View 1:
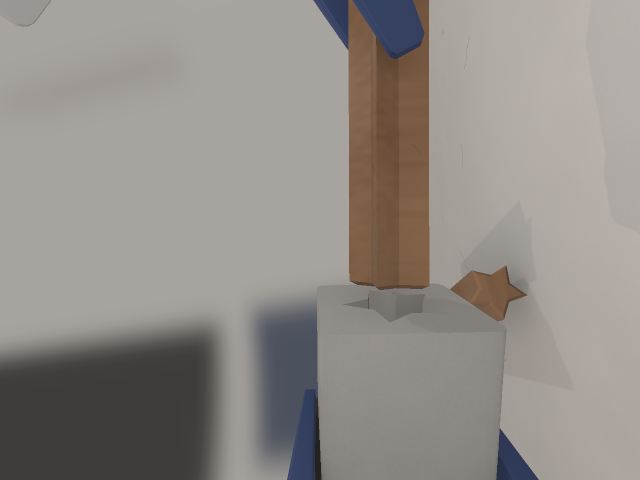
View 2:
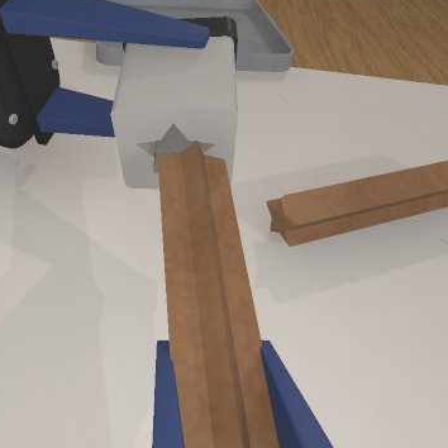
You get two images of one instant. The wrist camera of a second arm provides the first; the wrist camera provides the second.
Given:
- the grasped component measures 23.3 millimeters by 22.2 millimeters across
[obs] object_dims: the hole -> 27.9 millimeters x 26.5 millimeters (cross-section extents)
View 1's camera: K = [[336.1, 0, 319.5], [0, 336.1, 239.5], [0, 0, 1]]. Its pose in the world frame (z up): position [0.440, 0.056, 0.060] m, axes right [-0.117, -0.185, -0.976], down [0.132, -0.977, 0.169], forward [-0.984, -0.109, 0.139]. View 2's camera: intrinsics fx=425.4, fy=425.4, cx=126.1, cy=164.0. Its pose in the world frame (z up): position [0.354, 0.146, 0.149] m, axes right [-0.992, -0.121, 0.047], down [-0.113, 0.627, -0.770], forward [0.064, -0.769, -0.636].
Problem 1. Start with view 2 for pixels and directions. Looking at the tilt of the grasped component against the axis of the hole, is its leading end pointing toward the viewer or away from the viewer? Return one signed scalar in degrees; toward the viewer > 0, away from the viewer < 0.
0.0
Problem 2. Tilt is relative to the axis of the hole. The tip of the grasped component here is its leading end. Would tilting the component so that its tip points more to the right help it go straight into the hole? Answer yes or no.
yes
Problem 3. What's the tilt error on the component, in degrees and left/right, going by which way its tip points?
7.3° left
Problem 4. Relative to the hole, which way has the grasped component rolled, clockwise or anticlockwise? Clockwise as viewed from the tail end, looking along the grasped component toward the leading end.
Clockwise
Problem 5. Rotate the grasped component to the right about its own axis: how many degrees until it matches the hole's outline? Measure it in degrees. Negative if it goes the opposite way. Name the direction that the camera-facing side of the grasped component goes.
-12.8
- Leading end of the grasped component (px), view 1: [390, 285]
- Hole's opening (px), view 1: [394, 303]
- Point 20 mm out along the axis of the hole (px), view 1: [395, 232]
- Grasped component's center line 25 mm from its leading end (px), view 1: [390, 200]
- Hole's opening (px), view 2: [175, 153]
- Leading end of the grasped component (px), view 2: [188, 161]
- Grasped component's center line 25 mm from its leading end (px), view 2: [196, 222]
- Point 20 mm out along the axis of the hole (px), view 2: [171, 198]
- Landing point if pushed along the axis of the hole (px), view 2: [189, 153]
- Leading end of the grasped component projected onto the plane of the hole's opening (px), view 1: [390, 298]
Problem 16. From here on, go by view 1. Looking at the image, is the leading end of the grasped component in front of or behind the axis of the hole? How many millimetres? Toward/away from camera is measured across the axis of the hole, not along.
4.8 mm behind
